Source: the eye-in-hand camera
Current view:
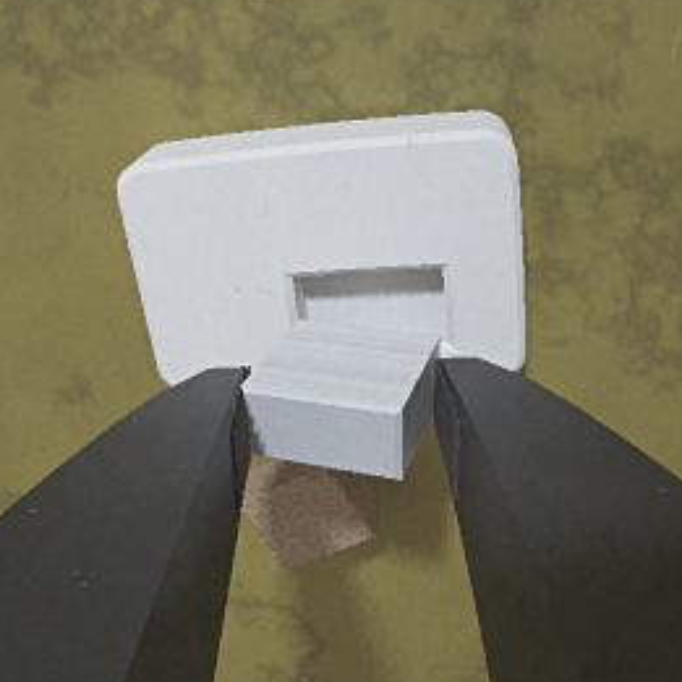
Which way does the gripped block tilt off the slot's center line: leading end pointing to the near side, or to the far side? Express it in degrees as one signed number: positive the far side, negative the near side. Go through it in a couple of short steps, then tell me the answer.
Leading end at x=369, y=358
20 mm back along its center line: x=331, y=417
If it were straight, that would be at x=358, y=418
The difference has a component of 6.0 px to the far side
At about 5.46 px/mm, that's 6.0 / 5.46 = 1.1 mm
Its back end leans asin(1.1 / 20) = 3° that way, so its leading end points to the near side
Answer: -3
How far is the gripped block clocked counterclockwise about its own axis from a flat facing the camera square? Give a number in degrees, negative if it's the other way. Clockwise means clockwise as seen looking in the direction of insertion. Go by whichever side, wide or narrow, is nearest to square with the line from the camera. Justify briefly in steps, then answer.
Across its leading end, its midline runs from x=305, y=350 to x=436, y=367
Square to the camera, that would run from x=311, y=321 to x=427, y=396
So it's rolled about 30° counterclockwise
Answer: 30
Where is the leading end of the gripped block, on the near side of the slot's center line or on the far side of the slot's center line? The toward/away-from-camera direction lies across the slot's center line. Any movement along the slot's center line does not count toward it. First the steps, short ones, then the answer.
Leading end at x=369, y=358, slot at x=370, y=312
Gap along the axis ≈ 9.0 mm
Pushed straight in, it lands at x=373, y=335
Its miss has a component of 22.5 px to the far side
Scale that way ≈ 4.94 px/mm
Offset = 22.5 / 4.94 = 4.6 mm
Answer: Far side
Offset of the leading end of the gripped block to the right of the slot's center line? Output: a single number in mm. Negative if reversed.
1.4
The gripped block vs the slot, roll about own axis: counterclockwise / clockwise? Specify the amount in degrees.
Clockwise, 4°
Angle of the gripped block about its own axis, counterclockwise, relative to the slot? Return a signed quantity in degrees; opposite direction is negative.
-4
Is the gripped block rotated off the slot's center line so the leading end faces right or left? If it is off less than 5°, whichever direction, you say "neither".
Right
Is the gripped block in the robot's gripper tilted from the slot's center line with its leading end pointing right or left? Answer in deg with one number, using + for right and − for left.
12
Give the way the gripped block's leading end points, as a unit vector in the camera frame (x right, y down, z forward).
[0.44, -0.52, 0.73]
